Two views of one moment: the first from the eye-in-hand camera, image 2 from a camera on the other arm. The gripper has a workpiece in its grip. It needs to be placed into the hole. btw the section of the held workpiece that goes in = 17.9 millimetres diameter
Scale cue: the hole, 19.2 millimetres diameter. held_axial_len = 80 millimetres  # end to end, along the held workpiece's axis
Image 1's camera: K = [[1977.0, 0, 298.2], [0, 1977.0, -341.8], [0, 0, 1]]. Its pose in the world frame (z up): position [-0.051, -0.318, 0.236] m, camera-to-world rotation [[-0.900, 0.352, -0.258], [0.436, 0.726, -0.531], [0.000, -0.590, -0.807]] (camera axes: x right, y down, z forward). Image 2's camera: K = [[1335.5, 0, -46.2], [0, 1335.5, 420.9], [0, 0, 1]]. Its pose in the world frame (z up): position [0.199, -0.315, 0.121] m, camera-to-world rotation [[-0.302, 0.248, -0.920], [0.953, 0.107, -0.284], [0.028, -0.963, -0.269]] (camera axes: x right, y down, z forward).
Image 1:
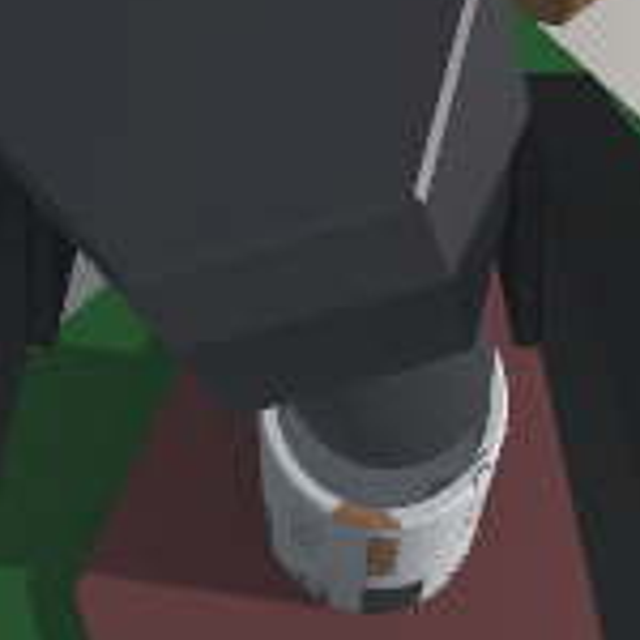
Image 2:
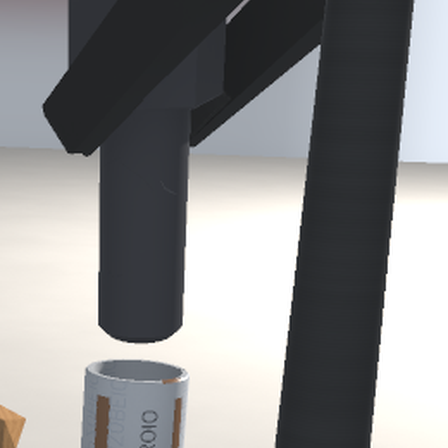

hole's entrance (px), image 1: [382, 394]
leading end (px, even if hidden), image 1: [392, 362]
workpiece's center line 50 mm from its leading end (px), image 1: [302, 179]
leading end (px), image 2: [140, 331]
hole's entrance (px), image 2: [137, 370]
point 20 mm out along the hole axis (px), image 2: [143, 277]
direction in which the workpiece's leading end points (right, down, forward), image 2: [0.04, 0.91, 0.41]
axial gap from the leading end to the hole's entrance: 8.3 mm
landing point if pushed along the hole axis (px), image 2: [137, 369]
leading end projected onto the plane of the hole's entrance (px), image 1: [388, 390]

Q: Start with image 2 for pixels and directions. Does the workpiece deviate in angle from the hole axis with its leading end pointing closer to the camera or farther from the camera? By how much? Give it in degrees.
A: farther, 9°

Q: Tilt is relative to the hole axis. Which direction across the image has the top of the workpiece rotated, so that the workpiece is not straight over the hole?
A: Left

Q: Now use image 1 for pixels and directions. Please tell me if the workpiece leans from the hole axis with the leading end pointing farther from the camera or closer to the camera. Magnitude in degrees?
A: farther, 5°

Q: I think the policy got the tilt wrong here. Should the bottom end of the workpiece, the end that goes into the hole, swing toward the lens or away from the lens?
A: toward
